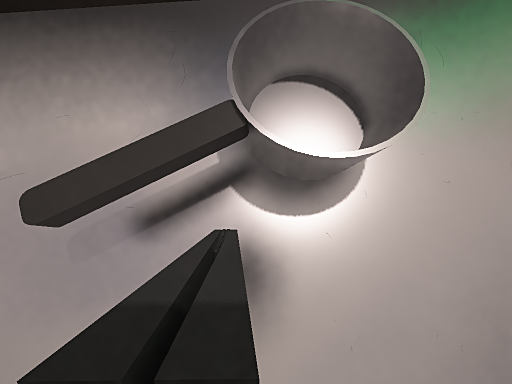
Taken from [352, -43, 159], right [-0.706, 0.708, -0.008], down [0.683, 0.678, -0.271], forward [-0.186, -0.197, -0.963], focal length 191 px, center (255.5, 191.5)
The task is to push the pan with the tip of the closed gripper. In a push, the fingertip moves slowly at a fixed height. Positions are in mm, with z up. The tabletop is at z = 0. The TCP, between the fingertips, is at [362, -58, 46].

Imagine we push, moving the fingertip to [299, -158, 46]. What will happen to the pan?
It slides, and turns clockwise by about 40° (seen from above).

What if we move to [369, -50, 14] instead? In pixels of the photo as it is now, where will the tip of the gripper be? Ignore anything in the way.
[234, 255]

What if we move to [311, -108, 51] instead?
[231, 126]

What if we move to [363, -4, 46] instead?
[296, 315]

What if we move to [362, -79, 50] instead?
[201, 212]

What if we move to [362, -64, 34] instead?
[224, 233]

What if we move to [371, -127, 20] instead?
[163, 183]
